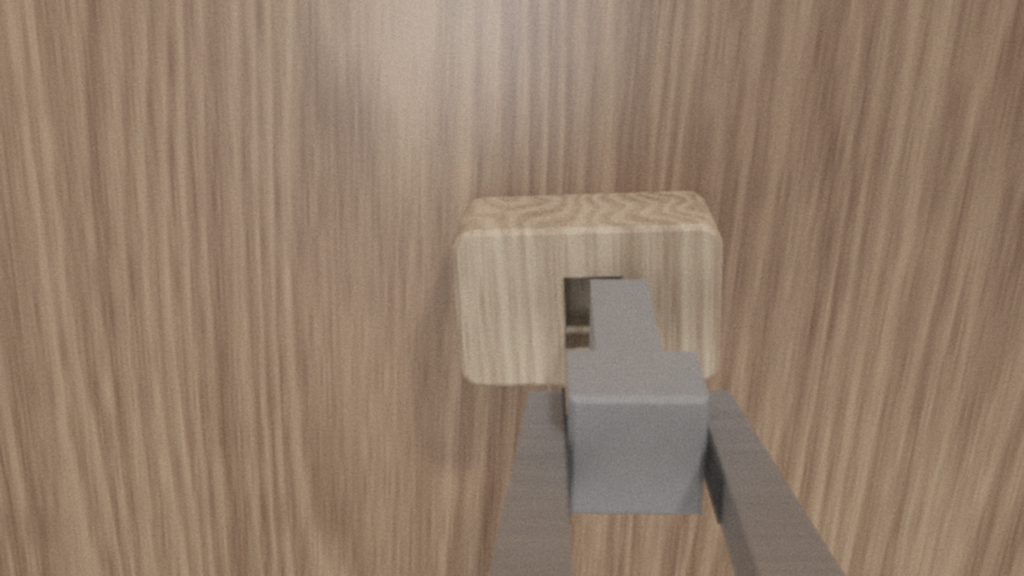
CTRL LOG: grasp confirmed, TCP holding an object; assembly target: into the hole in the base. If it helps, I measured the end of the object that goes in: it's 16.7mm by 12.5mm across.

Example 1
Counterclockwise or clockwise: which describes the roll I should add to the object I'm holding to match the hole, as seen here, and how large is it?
Counterclockwise, 2°.
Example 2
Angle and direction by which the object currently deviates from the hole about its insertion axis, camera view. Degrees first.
2° clockwise
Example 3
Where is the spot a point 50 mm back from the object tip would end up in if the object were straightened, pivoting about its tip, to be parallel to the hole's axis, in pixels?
(629, 418)
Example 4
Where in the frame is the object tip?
(617, 314)
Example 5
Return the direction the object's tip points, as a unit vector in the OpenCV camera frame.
[0.04, -0.38, 0.93]
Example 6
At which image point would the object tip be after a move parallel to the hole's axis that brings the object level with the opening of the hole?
(617, 308)
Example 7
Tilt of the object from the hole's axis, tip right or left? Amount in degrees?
0 deg
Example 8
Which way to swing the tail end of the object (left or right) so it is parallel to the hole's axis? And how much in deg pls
0 deg
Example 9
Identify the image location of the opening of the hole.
(593, 313)
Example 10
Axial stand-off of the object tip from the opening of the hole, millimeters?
4 mm
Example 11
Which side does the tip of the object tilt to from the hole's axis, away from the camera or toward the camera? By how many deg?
toward, 1 deg
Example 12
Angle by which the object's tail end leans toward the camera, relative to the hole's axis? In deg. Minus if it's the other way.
-1
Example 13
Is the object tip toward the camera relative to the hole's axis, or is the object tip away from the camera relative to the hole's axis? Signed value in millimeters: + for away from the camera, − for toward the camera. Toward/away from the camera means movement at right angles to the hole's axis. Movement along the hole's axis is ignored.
-1
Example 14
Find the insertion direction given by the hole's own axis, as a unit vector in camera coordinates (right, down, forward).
[0.05, -0.36, 0.93]
